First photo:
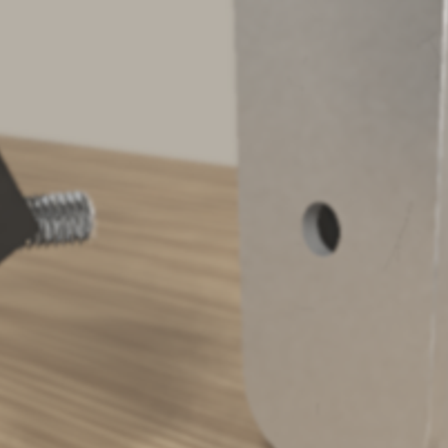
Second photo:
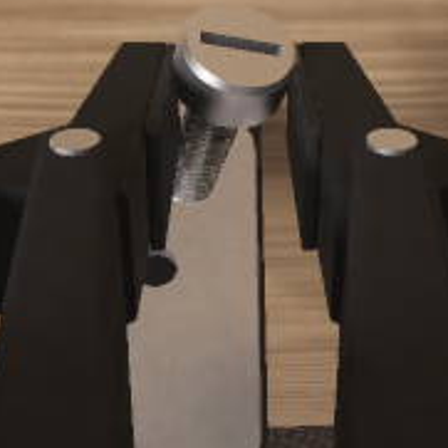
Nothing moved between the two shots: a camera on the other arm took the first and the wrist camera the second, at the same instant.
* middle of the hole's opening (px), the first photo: (320, 229)
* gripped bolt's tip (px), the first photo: (86, 218)
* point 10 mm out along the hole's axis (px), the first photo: (278, 237)
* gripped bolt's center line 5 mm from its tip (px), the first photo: (53, 220)
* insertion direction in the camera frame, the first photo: [0.69, -0.29, 0.66]
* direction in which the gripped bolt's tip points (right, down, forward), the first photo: [0.85, -0.20, 0.49]
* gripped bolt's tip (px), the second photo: (187, 183)
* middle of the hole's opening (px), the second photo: (155, 266)
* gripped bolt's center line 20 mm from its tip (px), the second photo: (216, 107)
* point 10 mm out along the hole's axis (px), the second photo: (151, 243)
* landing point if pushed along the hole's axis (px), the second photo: (197, 292)
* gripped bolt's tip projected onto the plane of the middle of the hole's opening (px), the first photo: (284, 189)
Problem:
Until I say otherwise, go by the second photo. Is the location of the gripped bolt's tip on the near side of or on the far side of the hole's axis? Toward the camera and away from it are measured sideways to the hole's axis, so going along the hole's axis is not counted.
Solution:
near side
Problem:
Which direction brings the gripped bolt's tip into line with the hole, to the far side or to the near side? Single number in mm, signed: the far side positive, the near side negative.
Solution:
7.1
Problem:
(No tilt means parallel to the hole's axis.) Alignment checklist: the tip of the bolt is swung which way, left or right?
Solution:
left
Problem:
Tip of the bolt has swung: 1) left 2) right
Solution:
1
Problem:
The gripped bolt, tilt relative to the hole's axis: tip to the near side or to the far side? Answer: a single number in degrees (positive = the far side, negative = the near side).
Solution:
3
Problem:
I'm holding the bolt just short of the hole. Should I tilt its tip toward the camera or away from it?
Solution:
Toward the camera.
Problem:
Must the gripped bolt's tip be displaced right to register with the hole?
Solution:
no
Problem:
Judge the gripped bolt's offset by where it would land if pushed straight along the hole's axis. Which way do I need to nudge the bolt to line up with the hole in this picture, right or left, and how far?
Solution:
Left, 7.7 mm
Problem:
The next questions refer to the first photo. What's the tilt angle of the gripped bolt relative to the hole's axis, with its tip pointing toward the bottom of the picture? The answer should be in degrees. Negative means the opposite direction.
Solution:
4
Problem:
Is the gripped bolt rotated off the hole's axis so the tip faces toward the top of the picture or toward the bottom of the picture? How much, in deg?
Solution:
4 degrees down
